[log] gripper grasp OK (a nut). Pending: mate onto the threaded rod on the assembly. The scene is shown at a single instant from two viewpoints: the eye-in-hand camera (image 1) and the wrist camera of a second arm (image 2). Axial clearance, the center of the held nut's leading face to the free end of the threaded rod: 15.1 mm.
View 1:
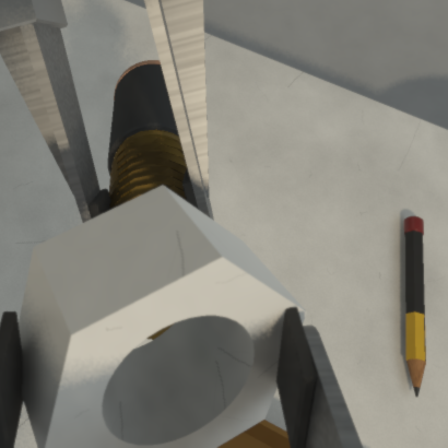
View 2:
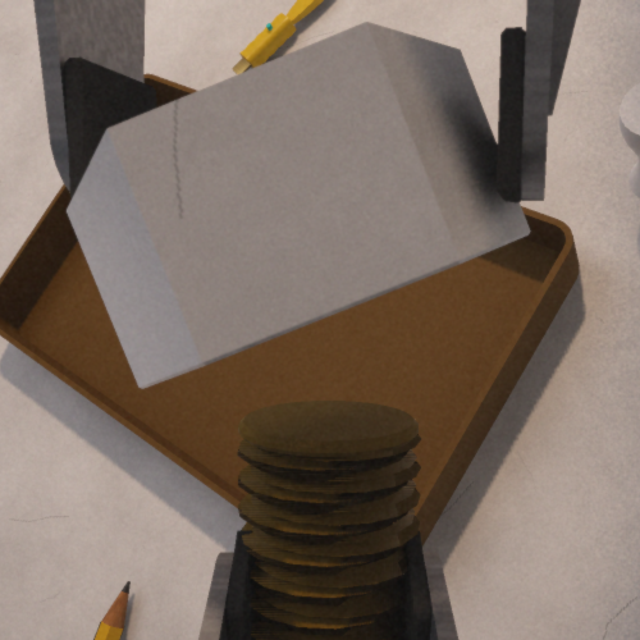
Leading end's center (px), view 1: (131, 296)
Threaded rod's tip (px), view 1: (157, 300)
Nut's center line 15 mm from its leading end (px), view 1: (166, 357)
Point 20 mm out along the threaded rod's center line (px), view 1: (158, 378)
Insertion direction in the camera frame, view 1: [-0.03, -0.49, 0.87]
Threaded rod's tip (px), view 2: (328, 418)
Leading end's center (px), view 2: (333, 312)
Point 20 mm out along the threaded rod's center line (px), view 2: (328, 261)
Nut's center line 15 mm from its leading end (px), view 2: (280, 179)
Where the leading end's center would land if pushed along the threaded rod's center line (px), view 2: (333, 452)
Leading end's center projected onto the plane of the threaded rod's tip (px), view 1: (133, 242)
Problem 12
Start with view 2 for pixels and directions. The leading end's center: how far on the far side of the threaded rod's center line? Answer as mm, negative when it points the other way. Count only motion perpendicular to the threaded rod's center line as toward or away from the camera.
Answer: -15.5
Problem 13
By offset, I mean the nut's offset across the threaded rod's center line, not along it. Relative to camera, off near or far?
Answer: Near
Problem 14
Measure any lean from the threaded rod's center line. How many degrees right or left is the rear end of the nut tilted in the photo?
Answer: 22° left.
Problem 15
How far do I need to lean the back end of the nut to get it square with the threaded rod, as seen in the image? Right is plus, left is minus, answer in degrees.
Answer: 22°
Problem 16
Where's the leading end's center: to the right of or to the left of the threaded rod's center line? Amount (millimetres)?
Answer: 0.6 mm right
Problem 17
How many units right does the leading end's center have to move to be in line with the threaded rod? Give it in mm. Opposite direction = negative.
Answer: -0.6
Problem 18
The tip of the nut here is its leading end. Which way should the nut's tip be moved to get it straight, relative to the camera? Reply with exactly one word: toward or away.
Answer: away
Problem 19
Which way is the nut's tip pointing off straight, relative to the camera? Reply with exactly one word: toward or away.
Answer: toward
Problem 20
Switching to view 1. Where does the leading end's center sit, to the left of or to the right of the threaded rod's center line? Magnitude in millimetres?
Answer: 4.8 mm left
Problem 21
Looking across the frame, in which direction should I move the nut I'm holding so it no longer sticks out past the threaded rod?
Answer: To the right.
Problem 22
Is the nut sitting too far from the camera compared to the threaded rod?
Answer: No
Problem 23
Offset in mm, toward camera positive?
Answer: 14.8 mm
